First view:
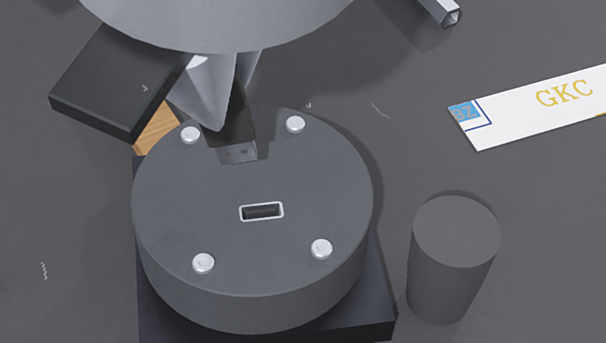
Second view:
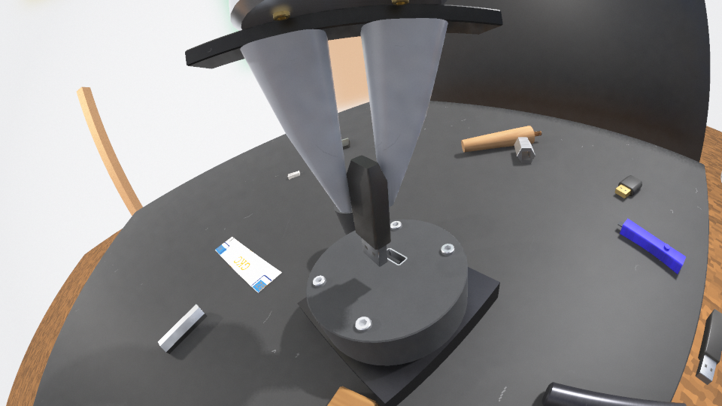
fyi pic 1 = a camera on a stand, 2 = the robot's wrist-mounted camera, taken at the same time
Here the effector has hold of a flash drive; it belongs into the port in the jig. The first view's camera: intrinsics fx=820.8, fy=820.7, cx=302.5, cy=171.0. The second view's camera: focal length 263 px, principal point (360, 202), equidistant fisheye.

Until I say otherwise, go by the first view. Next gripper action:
Tilt the flash drive's top 9.3° to the right and 4.9° further from the camera, pivoting on its leading end. Twist it 3.1° anticlockwise, as seen from its top. Move the flash drive 6 mm to the right and 12 mm nearer to the camera. Then slide it straight in.

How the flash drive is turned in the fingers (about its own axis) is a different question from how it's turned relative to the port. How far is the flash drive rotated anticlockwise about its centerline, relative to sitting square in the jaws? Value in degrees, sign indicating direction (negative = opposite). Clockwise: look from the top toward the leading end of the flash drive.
+31.6

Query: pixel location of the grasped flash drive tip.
(239, 157)

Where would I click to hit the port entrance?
(261, 211)

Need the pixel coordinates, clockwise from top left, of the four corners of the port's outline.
(240, 207), (279, 202), (282, 215), (242, 220)

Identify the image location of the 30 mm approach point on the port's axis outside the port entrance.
(259, 151)

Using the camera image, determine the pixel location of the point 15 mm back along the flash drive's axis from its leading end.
(229, 129)

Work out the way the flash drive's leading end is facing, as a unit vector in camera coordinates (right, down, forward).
[0.13, 0.55, 0.82]

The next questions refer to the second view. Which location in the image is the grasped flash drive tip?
(375, 257)

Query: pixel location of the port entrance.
(393, 256)

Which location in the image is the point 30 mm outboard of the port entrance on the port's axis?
(380, 206)

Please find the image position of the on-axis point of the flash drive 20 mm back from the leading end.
(371, 222)

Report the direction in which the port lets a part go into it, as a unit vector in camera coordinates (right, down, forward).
[0.27, 0.83, 0.48]

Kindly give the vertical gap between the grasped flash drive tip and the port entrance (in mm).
13

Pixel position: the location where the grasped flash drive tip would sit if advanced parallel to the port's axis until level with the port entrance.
(381, 276)

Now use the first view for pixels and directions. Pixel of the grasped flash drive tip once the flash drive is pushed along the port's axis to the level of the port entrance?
(240, 182)

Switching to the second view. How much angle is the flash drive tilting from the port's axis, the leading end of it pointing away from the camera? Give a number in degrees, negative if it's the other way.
+6.3

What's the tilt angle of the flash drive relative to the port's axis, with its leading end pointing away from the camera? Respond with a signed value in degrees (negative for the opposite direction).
+6.3
